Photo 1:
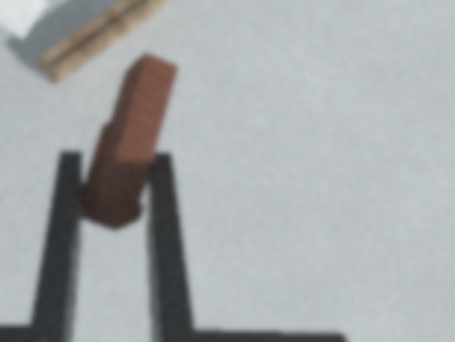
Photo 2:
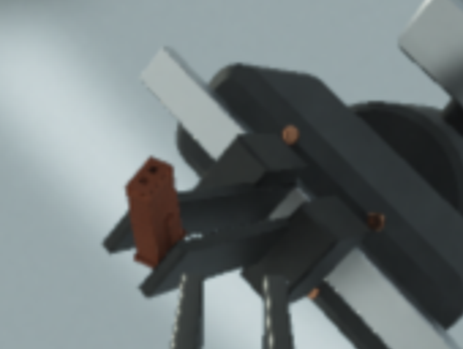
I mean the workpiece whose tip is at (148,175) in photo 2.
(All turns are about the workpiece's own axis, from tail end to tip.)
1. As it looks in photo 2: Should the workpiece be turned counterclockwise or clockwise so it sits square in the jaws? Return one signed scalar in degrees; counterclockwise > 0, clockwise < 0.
-19
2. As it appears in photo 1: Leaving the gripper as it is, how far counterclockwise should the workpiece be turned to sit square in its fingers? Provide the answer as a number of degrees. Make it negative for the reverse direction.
19
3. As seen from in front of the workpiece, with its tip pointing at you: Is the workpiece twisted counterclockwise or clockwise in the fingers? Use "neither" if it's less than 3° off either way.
Counterclockwise
